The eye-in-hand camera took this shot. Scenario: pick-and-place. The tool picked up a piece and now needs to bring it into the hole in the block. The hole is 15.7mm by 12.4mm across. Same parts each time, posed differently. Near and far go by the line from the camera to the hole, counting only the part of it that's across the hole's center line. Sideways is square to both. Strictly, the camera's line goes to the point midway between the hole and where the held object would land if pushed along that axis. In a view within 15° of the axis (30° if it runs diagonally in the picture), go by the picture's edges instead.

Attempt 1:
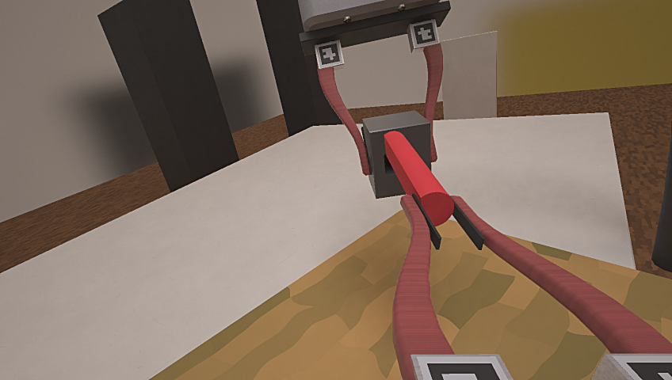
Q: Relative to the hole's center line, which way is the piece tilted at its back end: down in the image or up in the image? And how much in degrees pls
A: down, 3°
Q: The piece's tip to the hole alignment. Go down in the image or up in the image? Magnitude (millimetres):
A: down, 16.1 mm
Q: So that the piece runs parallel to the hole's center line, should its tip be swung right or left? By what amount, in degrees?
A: right, 1°
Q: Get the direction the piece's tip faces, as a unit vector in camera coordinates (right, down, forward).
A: [-0.03, -0.46, 0.89]

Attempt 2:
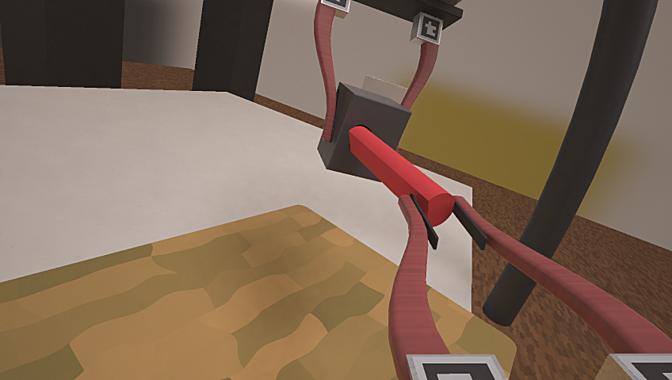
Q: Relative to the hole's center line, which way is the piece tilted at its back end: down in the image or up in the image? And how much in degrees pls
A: down, 3°
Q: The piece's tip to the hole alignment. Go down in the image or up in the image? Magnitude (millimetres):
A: down, 0.6 mm
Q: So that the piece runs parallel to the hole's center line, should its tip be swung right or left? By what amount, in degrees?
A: right, 9°
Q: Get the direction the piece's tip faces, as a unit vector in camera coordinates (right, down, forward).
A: [-0.35, -0.49, 0.80]

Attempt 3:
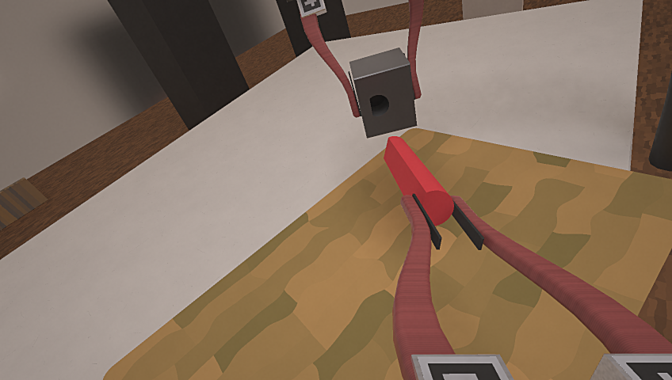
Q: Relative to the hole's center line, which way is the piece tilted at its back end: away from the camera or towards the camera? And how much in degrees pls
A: towards, 13°
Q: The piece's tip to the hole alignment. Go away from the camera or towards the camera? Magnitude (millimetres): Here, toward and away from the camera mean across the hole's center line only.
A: towards, 5.2 mm
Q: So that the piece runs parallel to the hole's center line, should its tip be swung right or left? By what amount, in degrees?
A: right, 5°
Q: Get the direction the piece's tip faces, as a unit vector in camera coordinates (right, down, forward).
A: [-0.02, -0.42, 0.91]

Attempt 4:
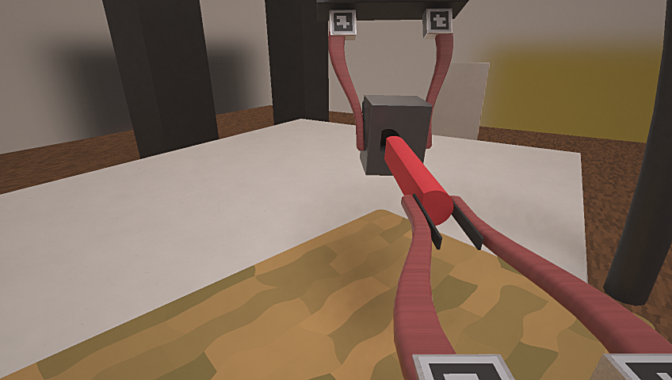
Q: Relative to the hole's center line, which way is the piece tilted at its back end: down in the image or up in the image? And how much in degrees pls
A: 0°
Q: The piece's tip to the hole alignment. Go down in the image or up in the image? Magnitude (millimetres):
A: 0.0 mm
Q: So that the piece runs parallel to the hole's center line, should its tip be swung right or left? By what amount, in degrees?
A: 0°
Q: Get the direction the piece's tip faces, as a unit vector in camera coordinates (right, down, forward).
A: [-0.02, -0.42, 0.91]

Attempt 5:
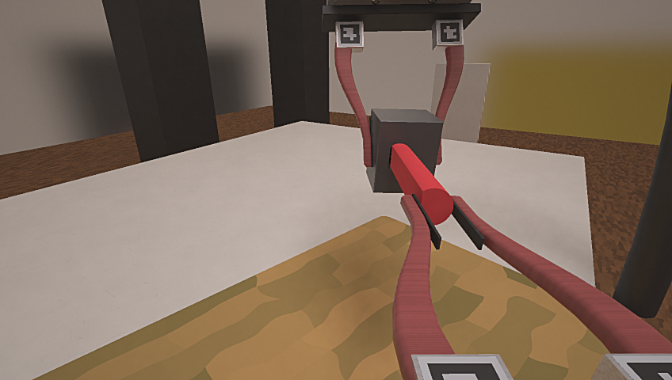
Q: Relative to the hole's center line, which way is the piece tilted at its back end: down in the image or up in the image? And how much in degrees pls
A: up, 4°
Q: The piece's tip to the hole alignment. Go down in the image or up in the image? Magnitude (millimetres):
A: down, 2.6 mm
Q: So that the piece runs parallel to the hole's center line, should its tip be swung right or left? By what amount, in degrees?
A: left, 3°
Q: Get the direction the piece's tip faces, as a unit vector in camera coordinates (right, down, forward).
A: [0.03, -0.36, 0.93]

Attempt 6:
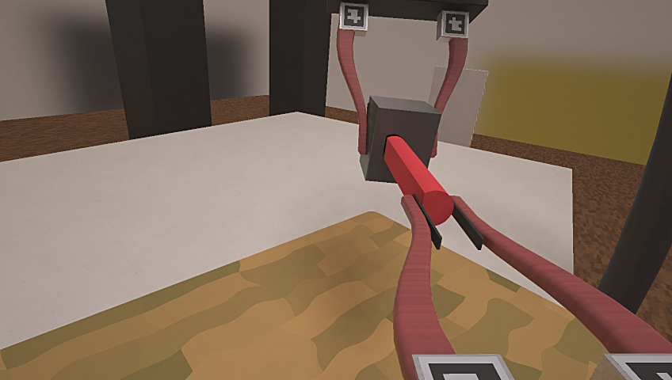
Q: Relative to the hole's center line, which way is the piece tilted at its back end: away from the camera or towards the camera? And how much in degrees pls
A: towards, 1°
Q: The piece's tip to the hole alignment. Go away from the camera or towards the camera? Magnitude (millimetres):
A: 0.0 mm
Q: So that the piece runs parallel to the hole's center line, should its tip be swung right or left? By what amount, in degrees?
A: right, 1°
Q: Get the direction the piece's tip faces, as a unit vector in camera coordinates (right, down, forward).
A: [-0.02, -0.42, 0.91]

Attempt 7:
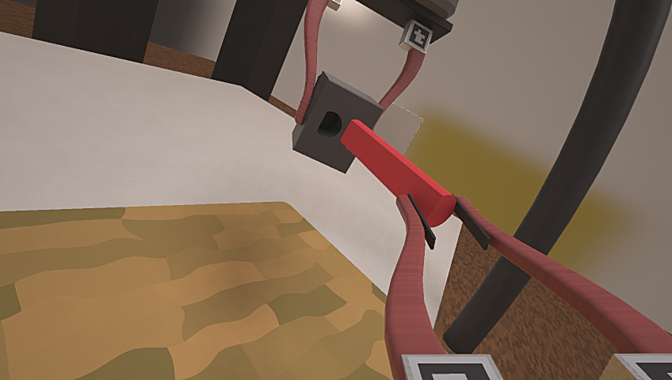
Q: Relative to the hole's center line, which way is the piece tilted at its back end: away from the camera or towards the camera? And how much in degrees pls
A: away, 16°
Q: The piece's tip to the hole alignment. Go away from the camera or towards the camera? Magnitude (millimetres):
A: towards, 5.7 mm
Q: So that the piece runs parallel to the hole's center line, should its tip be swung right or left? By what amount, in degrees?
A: right, 12°
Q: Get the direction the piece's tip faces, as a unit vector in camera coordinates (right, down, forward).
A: [-0.40, -0.54, 0.74]

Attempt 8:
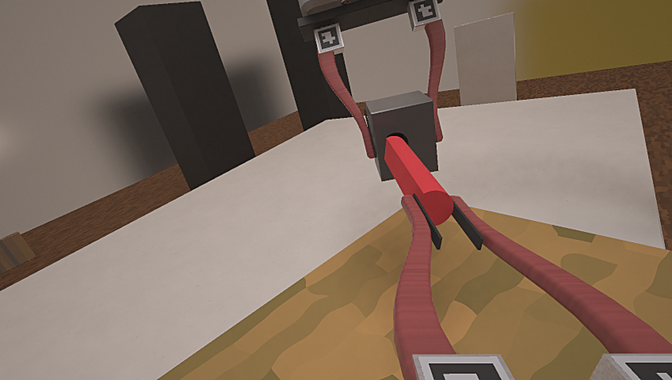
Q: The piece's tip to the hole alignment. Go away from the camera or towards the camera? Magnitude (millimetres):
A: away, 3.8 mm
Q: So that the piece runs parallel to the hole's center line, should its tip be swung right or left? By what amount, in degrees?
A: right, 2°
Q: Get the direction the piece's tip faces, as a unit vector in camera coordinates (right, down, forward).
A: [-0.02, -0.42, 0.91]
